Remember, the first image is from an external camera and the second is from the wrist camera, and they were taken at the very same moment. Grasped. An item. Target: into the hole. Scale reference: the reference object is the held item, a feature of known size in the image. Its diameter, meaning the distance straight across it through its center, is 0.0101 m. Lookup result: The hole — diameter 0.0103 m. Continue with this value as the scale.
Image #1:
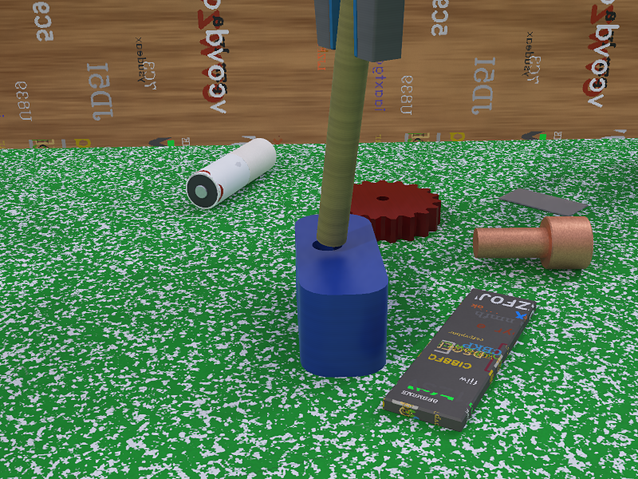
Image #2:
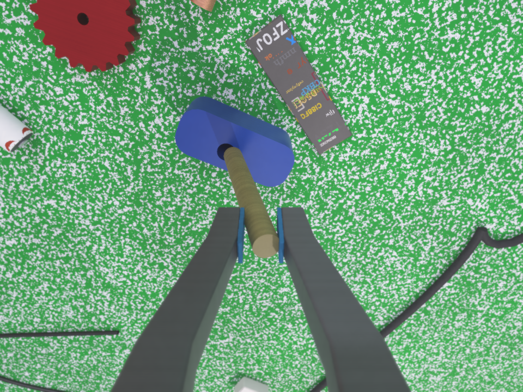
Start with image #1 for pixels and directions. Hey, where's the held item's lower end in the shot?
(331,238)

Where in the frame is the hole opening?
(327,244)

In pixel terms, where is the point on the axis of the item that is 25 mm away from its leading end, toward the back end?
(339,172)

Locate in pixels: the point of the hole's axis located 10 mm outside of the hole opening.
(327,217)

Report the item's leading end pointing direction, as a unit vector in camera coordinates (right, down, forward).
[-0.09, 0.84, 0.54]

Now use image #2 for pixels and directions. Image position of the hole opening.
(226,152)

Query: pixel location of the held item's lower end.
(232,155)

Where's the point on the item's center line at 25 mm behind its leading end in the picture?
(240,175)

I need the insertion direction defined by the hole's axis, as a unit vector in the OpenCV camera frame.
[0.00, -0.48, 0.88]

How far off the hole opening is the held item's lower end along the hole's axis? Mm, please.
3.9 mm

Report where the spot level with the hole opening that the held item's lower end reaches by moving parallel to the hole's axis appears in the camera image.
(233,152)

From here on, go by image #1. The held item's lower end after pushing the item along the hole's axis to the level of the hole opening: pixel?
(331,249)

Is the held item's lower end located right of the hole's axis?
Yes

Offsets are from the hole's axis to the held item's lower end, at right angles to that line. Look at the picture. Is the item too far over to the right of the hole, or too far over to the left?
right

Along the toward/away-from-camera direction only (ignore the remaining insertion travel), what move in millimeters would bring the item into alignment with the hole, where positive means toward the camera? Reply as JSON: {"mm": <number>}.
{"mm": -3.7}

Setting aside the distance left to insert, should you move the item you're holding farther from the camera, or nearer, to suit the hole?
Farther

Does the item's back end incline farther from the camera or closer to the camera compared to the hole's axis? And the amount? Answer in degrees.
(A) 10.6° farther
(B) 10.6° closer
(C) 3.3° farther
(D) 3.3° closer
B

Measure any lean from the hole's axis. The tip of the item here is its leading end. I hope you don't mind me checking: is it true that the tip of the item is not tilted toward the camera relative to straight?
Yes

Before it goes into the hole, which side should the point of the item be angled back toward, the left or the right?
It should be angled back toward the right.

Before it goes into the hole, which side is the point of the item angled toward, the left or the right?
It's angled toward the left.
